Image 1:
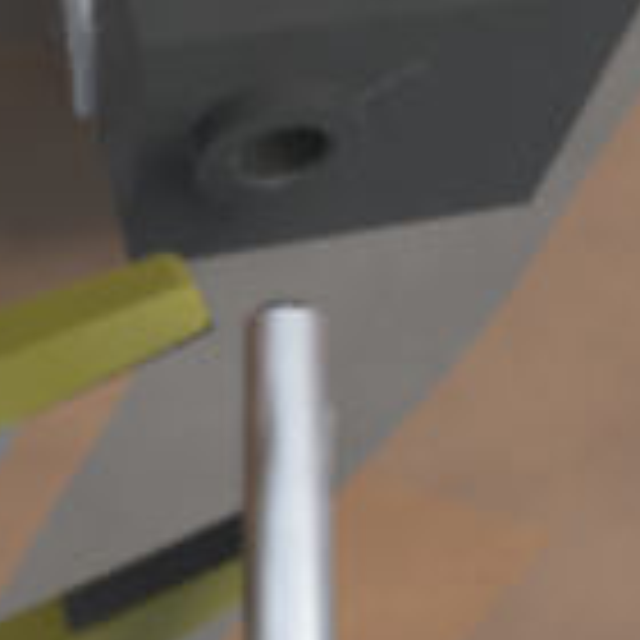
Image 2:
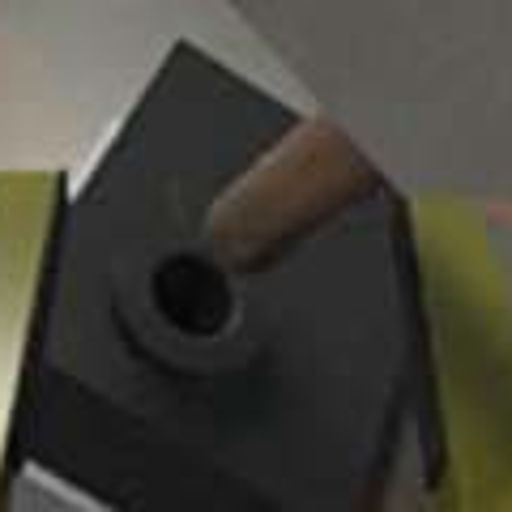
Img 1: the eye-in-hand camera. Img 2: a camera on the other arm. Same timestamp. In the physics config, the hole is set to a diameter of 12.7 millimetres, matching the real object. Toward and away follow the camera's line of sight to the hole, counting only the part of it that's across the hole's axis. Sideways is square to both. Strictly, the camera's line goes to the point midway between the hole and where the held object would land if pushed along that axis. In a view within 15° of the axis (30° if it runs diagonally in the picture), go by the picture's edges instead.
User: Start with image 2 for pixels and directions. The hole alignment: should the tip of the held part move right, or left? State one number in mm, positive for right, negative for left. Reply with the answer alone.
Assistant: 0.8
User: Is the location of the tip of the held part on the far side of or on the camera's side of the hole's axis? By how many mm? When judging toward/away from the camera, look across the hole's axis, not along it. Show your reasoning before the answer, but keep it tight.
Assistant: Image 2: tip at (241, 237), hole at (196, 294)
Image 1: tip at (285, 313), hole at (282, 157)
Let g be the gap along the axis, d the offset away from image 2's camera, and s the offset to the right in image 2
s ≈ -0.8 mm
In image 2 it looks 8.6 mm out along the axis: 0.59 g + 0.8 d = 8.6
In image 1 it looks 18.1 mm out along the axis: 0.87 g + 0.24 d + 0.43 s = 18.1
Solving: g = 22.9 mm, d = -6.1 mm
Final answer: camera's side, 6.1 mm
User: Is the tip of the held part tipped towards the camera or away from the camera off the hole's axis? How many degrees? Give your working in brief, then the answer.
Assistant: If it were straight, the held part would be seen about 40° from end-on
It's seen about 28° from end-on
Its back end leans 40 - 28 = 12° towards the camera, so its tip points away from the camera
Final answer: away, 12°
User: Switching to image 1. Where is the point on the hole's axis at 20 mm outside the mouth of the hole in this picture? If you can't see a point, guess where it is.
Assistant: (322, 293)
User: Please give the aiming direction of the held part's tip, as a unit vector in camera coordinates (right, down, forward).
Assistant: [-0.02, -0.90, 0.43]
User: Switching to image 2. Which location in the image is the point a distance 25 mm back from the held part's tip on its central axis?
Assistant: (333, 164)
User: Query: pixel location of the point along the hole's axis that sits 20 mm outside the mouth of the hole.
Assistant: (261, 224)
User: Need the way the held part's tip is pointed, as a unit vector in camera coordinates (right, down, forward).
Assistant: [-0.34, 0.34, 0.88]
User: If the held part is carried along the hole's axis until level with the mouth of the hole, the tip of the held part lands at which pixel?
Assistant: (167, 316)
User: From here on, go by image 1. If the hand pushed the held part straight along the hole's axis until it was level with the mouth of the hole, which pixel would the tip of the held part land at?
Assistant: (241, 154)
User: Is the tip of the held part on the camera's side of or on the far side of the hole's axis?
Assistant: camera's side
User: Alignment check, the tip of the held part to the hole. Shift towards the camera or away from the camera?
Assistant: away
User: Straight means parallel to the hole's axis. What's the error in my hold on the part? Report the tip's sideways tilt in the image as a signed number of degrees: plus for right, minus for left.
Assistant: 14°
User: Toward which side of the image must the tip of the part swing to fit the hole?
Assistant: Left
